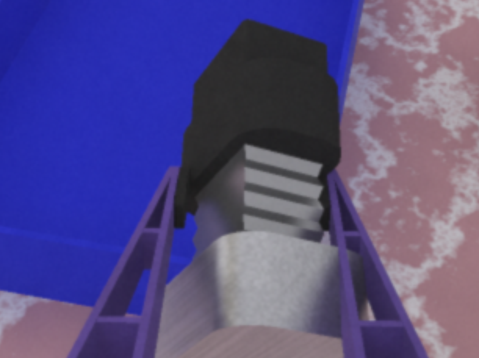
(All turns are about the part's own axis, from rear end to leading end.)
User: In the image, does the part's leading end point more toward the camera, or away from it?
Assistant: Away
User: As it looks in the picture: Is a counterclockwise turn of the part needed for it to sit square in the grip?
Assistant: Yes
